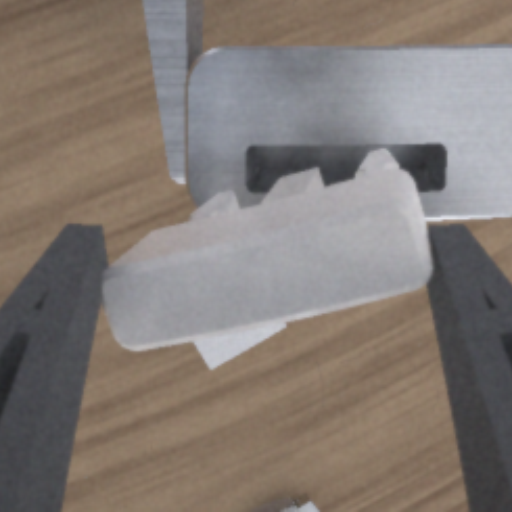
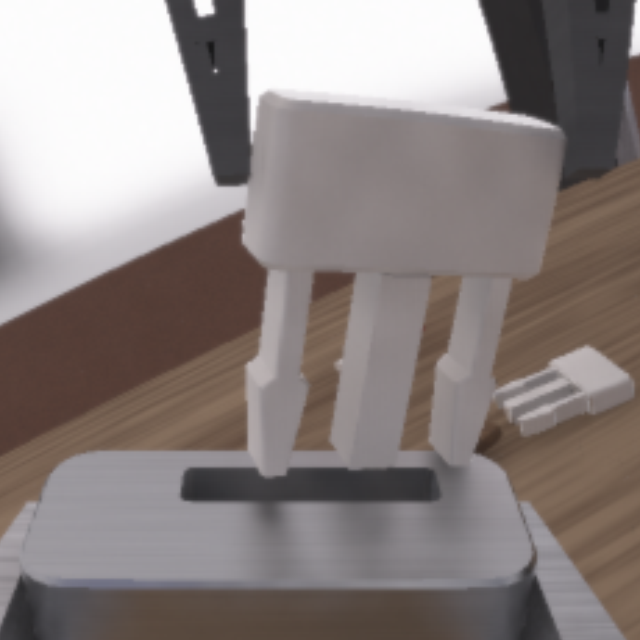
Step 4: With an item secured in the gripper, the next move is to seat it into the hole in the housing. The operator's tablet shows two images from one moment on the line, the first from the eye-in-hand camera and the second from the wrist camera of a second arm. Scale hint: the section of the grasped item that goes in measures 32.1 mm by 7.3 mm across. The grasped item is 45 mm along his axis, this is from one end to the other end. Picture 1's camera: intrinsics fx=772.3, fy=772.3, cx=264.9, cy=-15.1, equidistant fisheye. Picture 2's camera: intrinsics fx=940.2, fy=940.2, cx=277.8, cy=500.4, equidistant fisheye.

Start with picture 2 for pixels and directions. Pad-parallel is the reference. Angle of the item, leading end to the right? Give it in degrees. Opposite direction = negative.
-9
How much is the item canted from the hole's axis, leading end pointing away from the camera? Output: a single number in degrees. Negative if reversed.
-3
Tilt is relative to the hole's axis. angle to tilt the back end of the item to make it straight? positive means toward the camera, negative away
+3°
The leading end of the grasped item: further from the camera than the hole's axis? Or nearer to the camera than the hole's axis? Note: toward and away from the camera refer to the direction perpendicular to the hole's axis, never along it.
further
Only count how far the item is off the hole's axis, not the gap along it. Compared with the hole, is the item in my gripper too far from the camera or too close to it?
It's too far from the camera.
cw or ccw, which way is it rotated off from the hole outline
ccw
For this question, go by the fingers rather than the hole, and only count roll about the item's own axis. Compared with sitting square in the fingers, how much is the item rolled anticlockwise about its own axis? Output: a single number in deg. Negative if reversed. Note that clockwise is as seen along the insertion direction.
17
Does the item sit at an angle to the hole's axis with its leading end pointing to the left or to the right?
left
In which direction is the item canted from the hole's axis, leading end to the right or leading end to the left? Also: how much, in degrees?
6° left
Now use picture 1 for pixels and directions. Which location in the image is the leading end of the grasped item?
(305, 193)
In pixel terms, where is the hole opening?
(346, 169)
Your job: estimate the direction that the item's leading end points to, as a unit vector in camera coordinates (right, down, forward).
[0.16, 0.05, 0.99]
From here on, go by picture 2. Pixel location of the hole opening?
(310, 483)
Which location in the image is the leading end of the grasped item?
(361, 456)
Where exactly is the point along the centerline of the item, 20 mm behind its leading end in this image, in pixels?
(386, 313)
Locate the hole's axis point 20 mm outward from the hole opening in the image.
(313, 340)
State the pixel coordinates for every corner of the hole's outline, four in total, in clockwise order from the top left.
(184, 467), (434, 467), (443, 501), (178, 501)
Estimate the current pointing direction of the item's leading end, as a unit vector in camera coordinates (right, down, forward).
[-0.11, 0.84, 0.53]
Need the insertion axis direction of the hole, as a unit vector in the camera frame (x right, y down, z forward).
[0.00, 0.83, 0.56]
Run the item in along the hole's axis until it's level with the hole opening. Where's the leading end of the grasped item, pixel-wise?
(360, 468)
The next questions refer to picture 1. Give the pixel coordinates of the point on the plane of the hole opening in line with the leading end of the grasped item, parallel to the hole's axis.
(305, 191)
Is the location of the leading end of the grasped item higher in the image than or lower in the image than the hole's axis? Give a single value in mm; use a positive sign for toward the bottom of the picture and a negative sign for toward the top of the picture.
3.6
